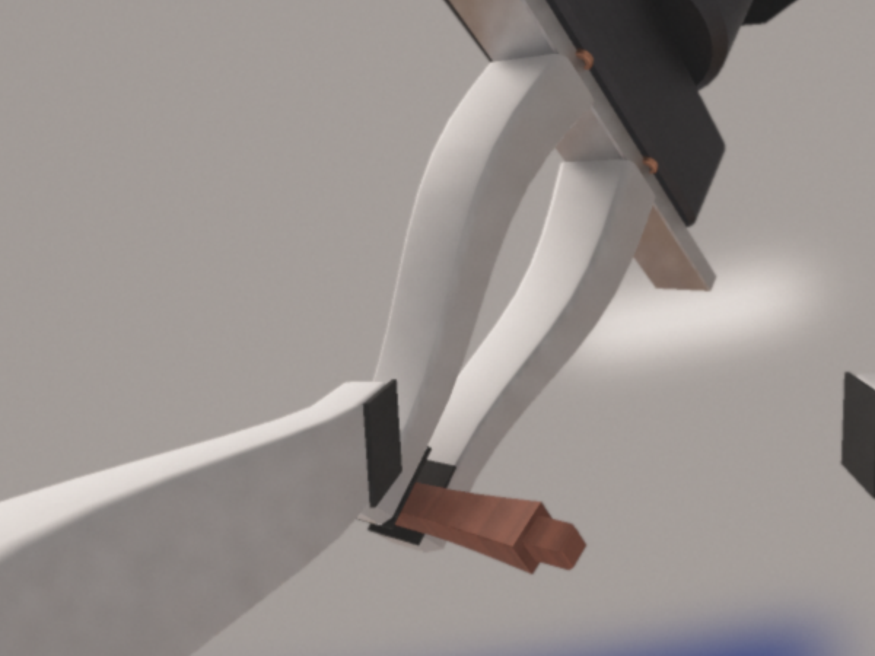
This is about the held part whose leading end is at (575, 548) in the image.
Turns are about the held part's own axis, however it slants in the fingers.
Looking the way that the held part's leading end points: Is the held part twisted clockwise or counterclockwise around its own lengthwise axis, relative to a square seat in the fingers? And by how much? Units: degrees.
Counterclockwise, 14°
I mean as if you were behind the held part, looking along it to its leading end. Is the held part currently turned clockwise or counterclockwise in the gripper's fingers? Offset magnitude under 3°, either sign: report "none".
Counterclockwise
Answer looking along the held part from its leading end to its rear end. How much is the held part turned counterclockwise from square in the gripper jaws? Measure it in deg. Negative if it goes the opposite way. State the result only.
-14
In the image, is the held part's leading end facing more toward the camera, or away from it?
Toward
